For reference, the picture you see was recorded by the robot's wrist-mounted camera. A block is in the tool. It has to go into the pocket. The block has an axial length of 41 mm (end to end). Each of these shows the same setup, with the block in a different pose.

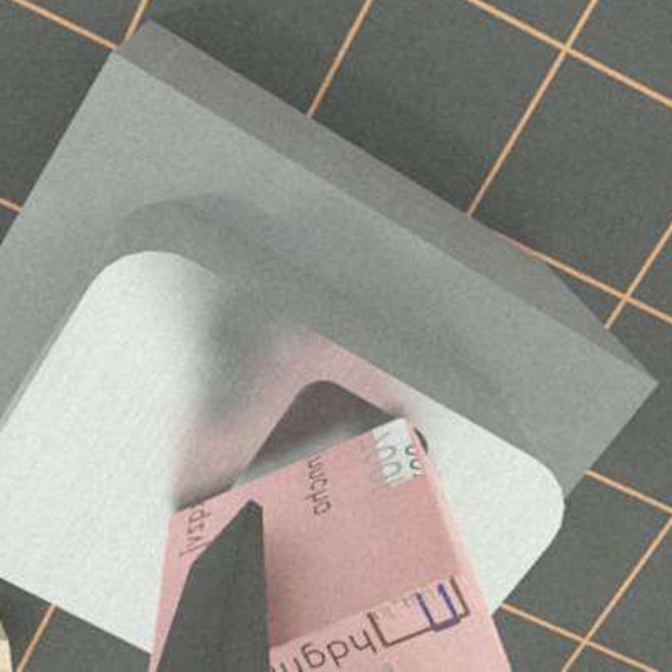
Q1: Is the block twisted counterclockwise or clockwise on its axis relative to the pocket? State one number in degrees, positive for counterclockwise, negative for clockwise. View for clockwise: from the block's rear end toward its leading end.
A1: -32
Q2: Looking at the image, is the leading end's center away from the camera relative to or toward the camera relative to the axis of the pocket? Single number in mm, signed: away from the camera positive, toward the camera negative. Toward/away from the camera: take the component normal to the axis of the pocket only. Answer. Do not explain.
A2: -3.2
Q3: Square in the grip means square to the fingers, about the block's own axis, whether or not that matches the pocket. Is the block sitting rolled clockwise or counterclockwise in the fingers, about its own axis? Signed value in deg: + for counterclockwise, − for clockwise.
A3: -26
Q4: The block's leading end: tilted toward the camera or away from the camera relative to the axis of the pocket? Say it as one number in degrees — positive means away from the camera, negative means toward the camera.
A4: 0

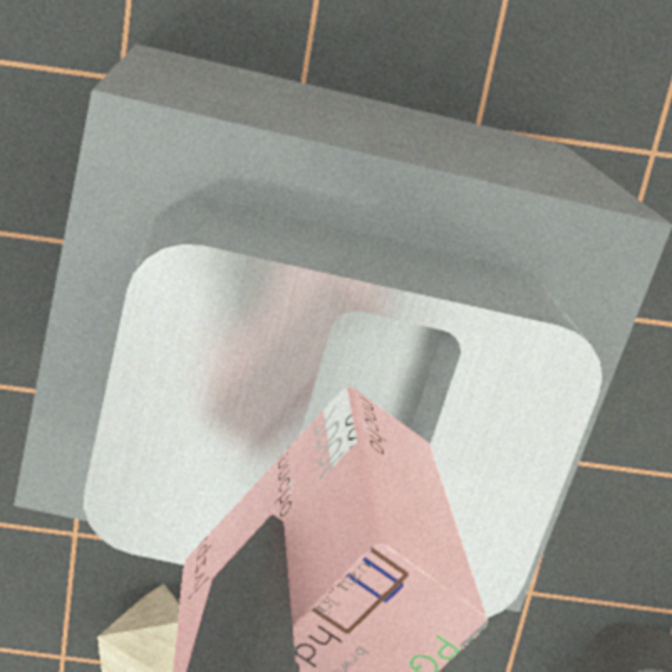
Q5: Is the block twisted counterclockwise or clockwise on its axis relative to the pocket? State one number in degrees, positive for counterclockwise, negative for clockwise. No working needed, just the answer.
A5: -25
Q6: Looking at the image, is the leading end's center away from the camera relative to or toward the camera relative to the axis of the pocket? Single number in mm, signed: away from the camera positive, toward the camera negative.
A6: -3.6
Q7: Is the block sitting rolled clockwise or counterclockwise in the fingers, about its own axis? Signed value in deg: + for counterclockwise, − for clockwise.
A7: 0
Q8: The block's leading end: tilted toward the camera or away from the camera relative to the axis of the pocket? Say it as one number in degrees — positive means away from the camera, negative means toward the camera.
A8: 0

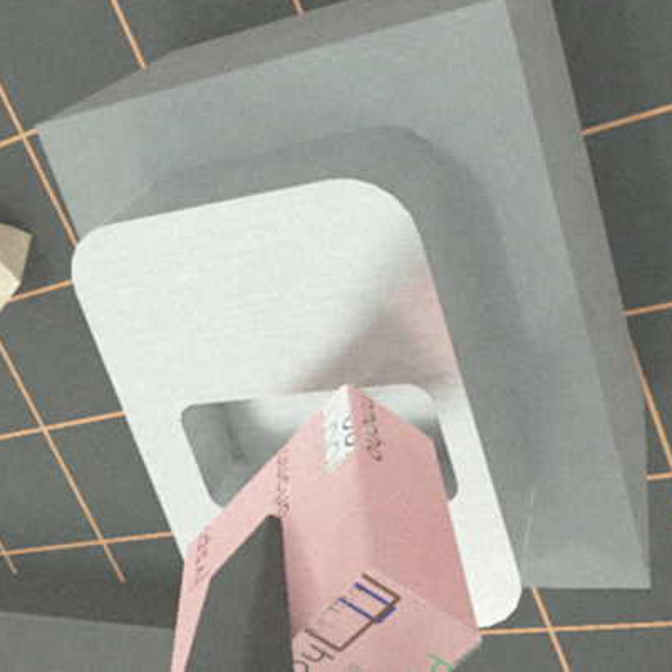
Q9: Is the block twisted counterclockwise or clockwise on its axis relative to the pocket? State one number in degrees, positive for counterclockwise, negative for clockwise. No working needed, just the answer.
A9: 33
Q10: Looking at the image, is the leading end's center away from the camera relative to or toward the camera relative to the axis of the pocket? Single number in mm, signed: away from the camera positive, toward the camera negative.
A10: -4.7
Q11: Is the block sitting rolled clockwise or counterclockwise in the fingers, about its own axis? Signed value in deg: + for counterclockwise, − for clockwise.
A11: 1
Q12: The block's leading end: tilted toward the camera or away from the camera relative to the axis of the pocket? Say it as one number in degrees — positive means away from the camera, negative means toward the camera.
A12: 6
